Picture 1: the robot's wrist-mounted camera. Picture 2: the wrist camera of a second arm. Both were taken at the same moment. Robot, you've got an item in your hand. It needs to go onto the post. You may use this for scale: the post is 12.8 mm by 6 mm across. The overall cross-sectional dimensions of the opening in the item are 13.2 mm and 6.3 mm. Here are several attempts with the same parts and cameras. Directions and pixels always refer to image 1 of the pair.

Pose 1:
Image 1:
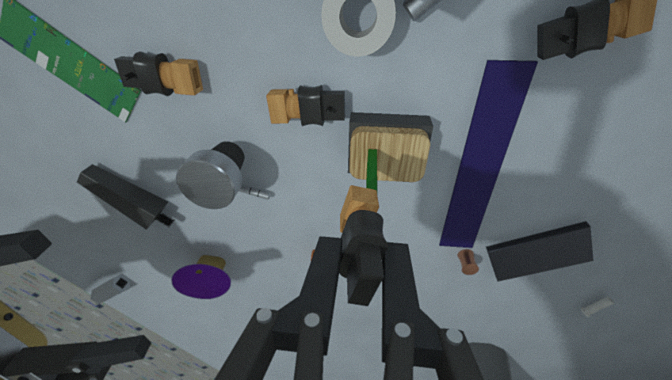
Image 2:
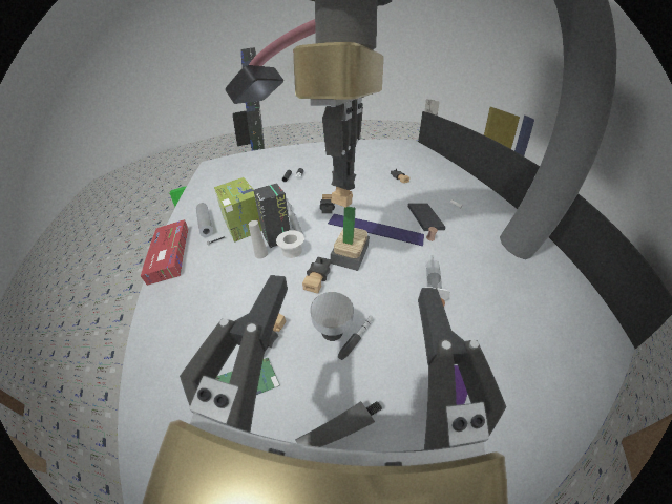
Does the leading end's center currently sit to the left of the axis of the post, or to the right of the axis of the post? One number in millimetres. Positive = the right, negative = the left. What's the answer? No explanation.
-6.9
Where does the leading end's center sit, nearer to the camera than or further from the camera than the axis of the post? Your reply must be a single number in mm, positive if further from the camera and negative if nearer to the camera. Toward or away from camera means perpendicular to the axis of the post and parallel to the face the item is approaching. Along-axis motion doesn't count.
-8.3
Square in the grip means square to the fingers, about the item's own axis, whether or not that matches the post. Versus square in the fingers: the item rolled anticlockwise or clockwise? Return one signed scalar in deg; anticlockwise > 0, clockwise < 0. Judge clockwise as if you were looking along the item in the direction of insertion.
-14.3
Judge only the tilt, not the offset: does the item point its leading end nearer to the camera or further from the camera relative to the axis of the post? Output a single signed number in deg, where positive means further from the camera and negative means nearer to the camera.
-1.1
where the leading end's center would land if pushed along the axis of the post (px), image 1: (358, 194)

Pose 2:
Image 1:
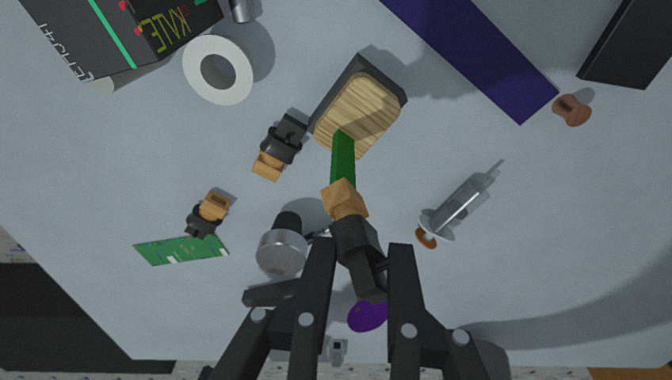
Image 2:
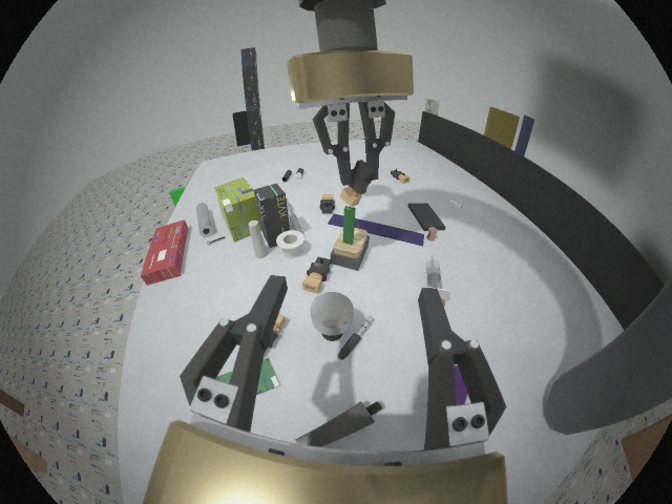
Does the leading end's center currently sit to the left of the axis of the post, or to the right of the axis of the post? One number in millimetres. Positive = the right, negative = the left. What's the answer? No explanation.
-0.5
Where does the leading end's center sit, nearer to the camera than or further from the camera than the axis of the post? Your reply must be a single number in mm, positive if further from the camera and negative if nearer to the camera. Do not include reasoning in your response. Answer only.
-3.9
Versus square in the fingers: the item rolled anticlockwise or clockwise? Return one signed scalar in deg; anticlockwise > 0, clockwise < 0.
27.1
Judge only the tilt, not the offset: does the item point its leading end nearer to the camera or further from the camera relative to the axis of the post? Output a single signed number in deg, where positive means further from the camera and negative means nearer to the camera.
-11.9
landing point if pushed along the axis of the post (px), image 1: (341, 184)
